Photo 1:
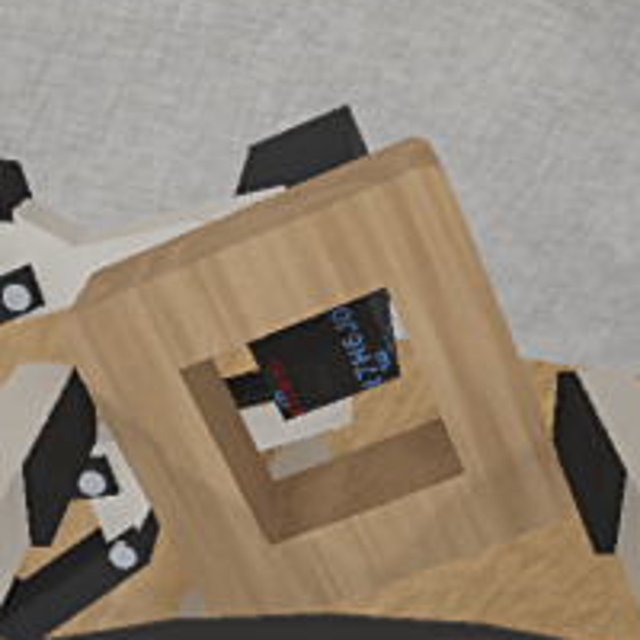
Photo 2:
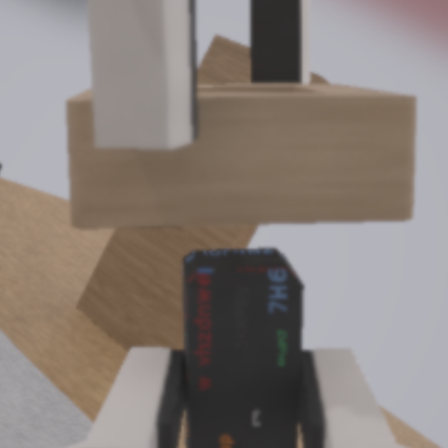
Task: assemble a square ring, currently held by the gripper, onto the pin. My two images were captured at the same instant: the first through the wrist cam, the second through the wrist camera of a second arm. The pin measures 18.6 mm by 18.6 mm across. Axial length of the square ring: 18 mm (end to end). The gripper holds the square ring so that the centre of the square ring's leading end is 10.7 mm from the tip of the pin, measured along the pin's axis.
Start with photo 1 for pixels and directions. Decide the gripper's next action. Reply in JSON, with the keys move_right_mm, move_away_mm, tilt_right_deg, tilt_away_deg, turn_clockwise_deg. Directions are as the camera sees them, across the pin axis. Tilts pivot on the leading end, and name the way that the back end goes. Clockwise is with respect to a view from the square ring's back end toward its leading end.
{"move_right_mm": -1.0, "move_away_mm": 1.9, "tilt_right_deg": 0, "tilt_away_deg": 0, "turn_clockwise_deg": 0}

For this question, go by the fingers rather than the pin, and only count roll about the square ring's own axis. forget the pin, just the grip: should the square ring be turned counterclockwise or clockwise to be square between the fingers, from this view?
clockwise

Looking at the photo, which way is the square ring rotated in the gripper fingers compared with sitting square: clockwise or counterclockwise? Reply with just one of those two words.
counterclockwise
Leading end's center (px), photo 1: (324, 367)
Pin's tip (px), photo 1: (317, 350)
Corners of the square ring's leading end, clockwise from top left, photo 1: (81, 276), (425, 130), (552, 449), (234, 569)
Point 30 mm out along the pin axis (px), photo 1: (315, 444)
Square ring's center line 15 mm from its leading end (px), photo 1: (324, 414)
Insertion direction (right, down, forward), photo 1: [0.07, -0.26, 0.96]
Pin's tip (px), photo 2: (239, 259)
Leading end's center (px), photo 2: (230, 194)
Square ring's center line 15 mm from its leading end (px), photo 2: (229, 104)
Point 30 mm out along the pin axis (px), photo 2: (238, 78)
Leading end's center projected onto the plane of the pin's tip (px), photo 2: (230, 257)
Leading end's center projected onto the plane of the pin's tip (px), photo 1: (324, 338)

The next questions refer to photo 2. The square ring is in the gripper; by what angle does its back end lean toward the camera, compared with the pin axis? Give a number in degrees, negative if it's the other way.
0
